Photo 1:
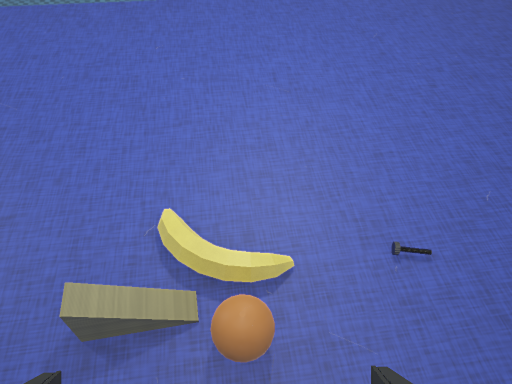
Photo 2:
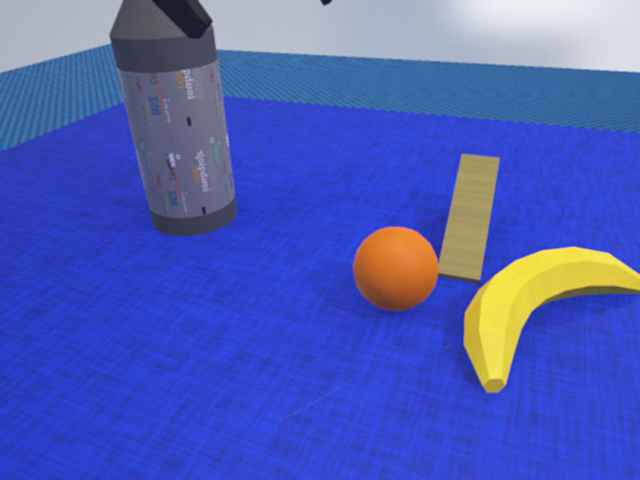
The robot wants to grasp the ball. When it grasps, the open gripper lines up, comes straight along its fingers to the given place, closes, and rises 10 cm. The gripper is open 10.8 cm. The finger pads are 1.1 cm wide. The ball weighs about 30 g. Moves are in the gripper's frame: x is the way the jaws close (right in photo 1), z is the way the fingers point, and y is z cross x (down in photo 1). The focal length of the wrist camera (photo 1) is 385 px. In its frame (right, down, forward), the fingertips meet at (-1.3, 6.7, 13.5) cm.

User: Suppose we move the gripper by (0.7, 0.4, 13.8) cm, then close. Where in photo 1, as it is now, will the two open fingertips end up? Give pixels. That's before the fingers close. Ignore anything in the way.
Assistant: (164, 297) and (316, 295)

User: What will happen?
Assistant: It slips out of the fingers as they lift.

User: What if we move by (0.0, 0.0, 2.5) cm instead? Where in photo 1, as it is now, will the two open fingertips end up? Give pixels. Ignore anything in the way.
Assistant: (91, 356) and (351, 352)

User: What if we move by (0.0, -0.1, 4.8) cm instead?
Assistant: (110, 335) and (338, 331)

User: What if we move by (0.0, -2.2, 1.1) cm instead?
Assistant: (76, 312) and (360, 308)
